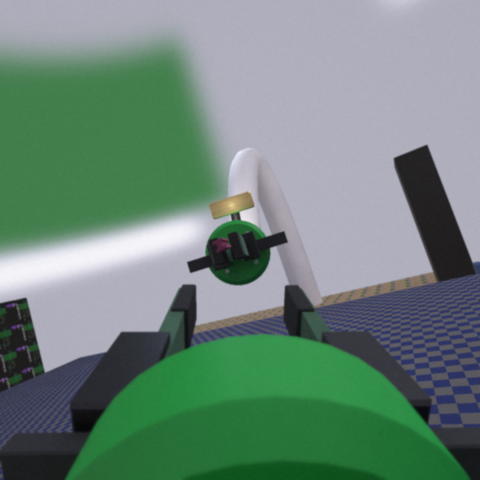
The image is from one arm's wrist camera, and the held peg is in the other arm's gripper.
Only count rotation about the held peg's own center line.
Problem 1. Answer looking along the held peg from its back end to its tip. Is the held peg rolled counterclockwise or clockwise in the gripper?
Clockwise
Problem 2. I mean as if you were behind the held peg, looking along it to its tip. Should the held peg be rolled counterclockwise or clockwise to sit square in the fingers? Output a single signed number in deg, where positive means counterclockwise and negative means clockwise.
11
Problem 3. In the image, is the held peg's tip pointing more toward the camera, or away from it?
Toward
